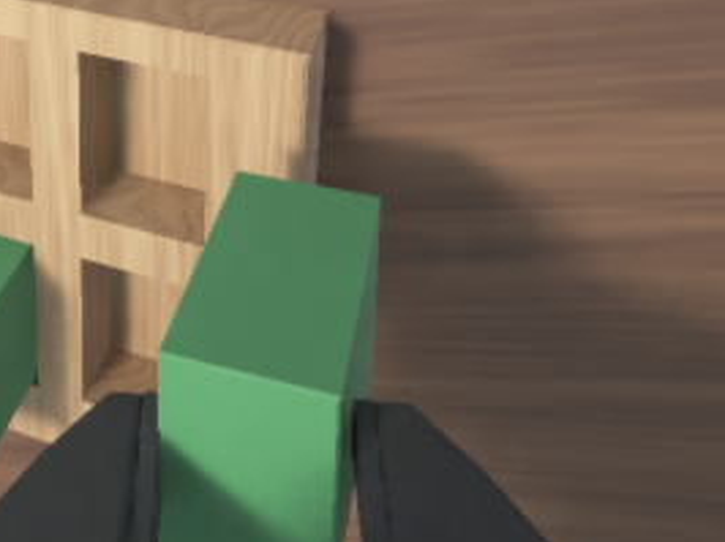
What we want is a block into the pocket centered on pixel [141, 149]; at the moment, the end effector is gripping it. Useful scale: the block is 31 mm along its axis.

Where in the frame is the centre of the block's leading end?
(305, 273)
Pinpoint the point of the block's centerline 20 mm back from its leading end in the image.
(270, 397)
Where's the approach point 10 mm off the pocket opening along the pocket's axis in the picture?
(114, 194)
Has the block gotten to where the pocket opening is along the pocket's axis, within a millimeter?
no
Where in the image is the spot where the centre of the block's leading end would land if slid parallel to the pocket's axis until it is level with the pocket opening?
(321, 218)
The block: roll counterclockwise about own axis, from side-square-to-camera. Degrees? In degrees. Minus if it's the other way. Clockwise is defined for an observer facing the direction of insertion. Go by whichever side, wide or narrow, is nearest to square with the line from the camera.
12
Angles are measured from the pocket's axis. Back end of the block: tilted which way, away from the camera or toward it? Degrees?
Toward the camera, 3°
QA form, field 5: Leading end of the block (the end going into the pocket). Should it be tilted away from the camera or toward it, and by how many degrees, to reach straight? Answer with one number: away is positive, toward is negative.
-3°
